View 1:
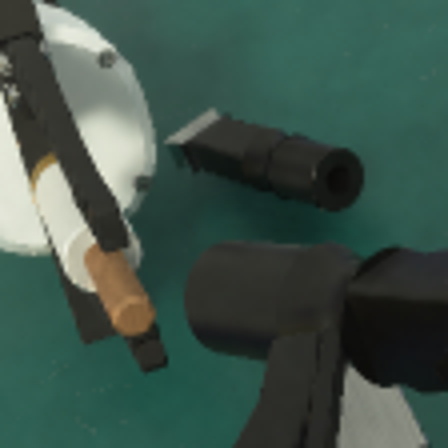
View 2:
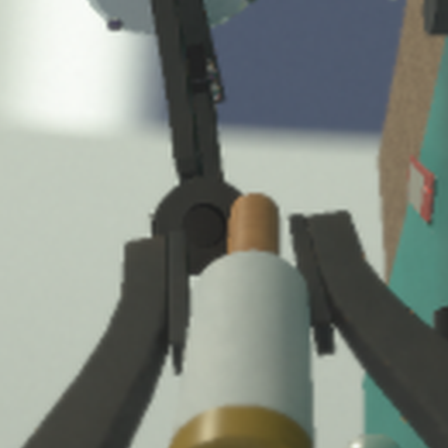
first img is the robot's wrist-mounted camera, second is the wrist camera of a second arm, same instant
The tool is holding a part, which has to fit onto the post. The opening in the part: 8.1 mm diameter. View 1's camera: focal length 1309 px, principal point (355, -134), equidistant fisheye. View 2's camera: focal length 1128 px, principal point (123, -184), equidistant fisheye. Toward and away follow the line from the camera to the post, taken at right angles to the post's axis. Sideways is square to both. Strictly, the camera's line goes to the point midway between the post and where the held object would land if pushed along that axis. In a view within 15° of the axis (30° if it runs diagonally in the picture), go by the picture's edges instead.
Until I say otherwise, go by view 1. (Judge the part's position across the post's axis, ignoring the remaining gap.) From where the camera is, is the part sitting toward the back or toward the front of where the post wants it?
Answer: front
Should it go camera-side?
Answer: No.
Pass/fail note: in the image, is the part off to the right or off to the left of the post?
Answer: Off to the right
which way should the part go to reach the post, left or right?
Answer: left
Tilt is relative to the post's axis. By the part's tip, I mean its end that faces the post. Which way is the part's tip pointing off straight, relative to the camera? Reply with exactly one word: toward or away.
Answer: away
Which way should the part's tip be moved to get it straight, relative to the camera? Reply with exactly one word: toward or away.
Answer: toward
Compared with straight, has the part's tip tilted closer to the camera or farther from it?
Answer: Farther from the camera.
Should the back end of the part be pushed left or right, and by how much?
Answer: Left, 28°
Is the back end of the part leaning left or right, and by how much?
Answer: Right, 28°
